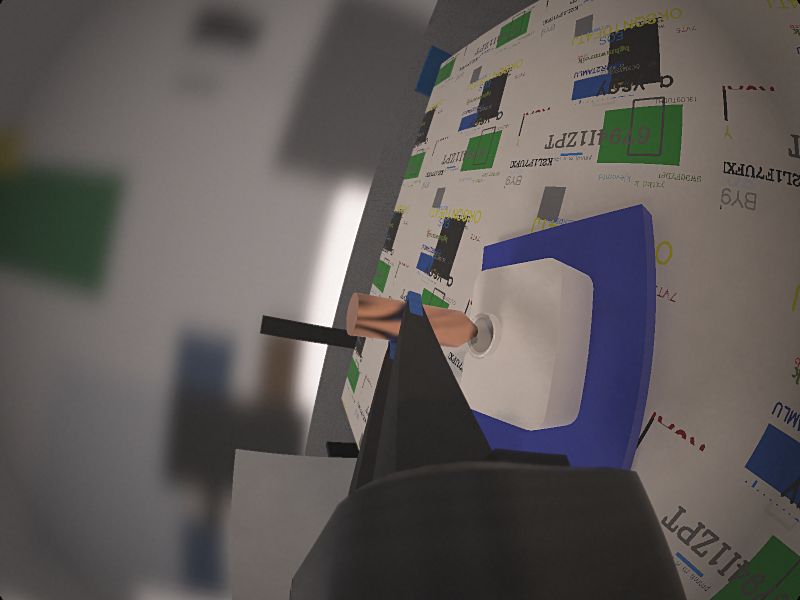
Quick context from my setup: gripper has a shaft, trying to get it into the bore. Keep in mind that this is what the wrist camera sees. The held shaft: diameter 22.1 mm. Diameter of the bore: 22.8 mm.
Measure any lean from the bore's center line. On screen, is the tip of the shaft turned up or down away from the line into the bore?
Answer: up

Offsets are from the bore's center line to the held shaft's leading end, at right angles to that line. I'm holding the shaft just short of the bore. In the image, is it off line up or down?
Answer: up

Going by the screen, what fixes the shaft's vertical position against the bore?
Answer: Bring it lower

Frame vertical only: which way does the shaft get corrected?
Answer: Toward the bottom
